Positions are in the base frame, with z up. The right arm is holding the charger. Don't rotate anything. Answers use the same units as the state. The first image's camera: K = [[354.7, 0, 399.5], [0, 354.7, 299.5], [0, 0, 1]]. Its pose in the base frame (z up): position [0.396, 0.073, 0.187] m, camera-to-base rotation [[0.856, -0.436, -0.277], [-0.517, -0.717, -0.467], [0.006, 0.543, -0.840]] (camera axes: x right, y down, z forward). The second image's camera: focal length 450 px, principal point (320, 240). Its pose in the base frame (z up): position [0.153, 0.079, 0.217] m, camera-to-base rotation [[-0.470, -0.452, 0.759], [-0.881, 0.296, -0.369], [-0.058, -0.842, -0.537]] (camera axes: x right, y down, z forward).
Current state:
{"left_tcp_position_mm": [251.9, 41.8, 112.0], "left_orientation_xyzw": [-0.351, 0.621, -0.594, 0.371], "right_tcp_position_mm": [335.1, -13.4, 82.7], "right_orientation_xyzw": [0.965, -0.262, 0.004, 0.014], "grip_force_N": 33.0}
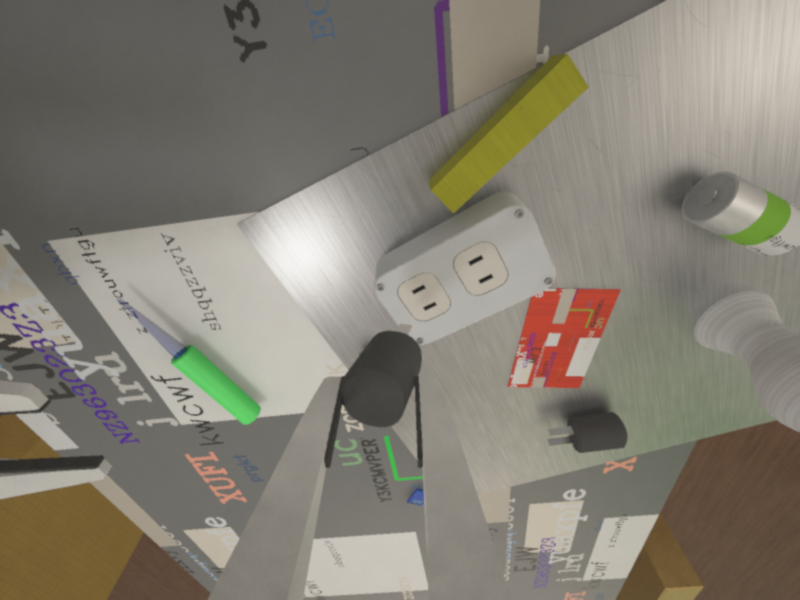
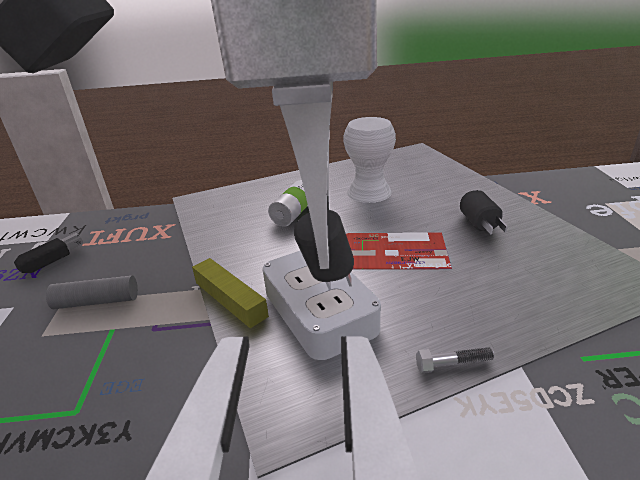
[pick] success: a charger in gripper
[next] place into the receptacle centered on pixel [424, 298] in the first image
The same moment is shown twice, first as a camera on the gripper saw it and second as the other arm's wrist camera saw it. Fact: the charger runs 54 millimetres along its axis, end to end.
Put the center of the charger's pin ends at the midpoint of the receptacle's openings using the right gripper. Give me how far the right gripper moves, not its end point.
[13.1, 1.4, -23.6]
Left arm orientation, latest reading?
[-0.351, 0.621, -0.594, 0.371]
